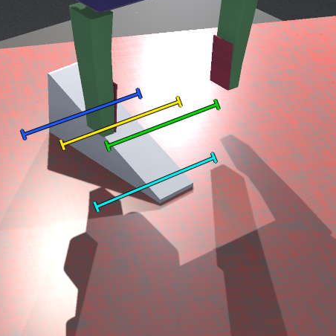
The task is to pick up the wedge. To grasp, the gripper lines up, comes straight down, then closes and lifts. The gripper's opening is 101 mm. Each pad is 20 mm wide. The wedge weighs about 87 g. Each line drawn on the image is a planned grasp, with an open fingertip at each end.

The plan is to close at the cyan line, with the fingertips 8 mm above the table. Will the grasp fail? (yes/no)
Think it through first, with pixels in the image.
Open fingertips: (96, 206) and (214, 157)
Way in: clear.
The fingers overlap it by 4 mm from their tips.
Width at the pads: 30 mm
Once gripped, the pads press on it head-on.
Weight: about 87 g
Center of mass: (102, 127), 60 mm horizontally from the middle of where it's gripped
The pads can hold that.
Answer: no
